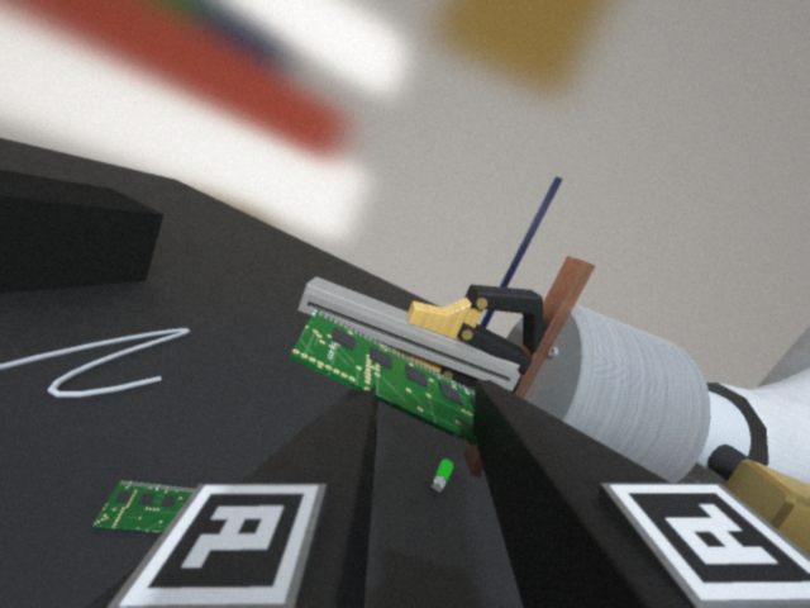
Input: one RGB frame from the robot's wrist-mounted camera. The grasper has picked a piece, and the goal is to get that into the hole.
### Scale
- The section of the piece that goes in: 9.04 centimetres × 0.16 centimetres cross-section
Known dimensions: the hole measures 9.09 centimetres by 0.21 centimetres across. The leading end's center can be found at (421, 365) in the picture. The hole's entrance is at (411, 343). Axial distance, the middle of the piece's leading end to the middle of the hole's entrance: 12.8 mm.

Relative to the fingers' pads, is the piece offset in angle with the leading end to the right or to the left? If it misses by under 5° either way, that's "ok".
ok

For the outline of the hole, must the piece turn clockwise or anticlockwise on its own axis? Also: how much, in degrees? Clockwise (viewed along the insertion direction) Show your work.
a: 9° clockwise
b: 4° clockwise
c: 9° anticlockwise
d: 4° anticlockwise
Across its leading end, its midline runs from (320, 313) to (509, 411)
Matched to the hole, that would run from (312, 329) to (518, 397)
So it's rolled about 9° clockwise
Final answer: c

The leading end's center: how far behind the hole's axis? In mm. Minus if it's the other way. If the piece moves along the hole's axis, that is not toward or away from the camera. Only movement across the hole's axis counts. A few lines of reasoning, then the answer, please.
Leading end at (421, 365), hole at (411, 343)
Gap along the axis ≈ 12.8 mm
Pushed straight in, it lands at (420, 352)
Its miss has a component of 9.6 px away from the viewer
Scale that way ≈ 2.23 px/mm
Offset = 9.6 / 2.23 = 4.3 mm
Final answer: 4.3

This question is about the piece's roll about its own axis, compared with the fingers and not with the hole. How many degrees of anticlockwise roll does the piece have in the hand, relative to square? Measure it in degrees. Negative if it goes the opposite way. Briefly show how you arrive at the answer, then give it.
Across its leading end, its midline runs from (320, 313) to (509, 411)
Square in the fingers, that would run from (307, 367) to (529, 364)
So it's rolled about 30° clockwise
Final answer: -30

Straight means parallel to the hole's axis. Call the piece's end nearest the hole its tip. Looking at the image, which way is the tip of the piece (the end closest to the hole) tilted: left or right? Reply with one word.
left

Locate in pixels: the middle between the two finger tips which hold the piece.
(425, 405)

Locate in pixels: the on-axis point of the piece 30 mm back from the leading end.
(432, 410)

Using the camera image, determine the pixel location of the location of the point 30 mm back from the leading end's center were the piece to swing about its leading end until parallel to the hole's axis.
(423, 408)

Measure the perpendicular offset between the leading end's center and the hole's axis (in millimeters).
5.6 mm
